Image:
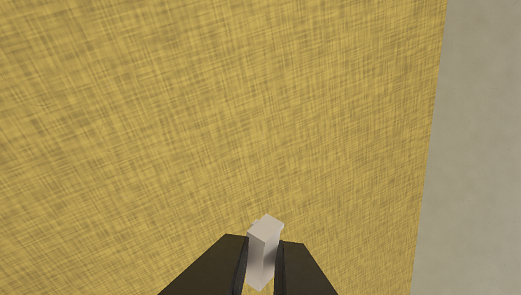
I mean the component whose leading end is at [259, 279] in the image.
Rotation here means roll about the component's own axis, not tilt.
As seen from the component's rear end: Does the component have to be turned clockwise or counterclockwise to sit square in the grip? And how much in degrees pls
31° counterclockwise
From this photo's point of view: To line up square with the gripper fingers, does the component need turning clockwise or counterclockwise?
Counterclockwise
